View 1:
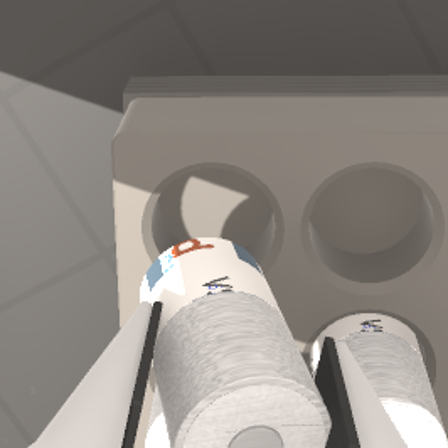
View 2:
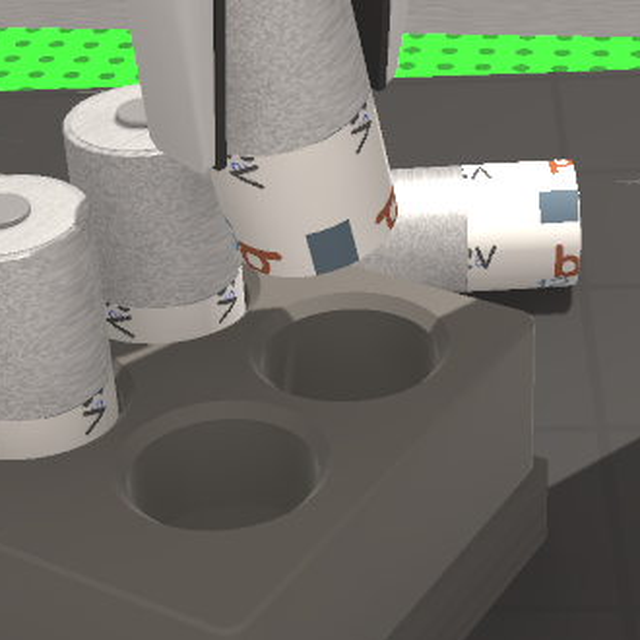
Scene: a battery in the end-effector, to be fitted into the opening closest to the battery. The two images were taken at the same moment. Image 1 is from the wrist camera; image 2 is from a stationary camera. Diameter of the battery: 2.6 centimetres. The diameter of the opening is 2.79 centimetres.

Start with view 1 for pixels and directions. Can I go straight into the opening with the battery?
No. Swing the battery's tail end 13.0° to the left, pivoting on its tip. Shift the battery 6.0 mm toward the viewer. Then slide it straight in.
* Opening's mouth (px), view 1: (212, 229)
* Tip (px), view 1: (202, 293)
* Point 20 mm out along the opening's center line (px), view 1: (208, 268)
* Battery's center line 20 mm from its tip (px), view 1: (220, 346)
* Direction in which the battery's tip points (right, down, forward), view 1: [-0.20, -0.34, 0.92]
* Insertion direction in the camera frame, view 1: [0.03, -0.29, 0.96]
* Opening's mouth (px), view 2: (348, 344)
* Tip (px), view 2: (314, 223)
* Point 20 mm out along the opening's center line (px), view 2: (343, 232)
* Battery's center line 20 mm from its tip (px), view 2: (285, 116)
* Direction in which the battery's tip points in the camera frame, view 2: [0.23, 0.69, 0.69]
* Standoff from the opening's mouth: 19.5 mm
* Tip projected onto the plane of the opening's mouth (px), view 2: (321, 331)
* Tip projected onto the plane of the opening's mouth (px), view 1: (207, 254)
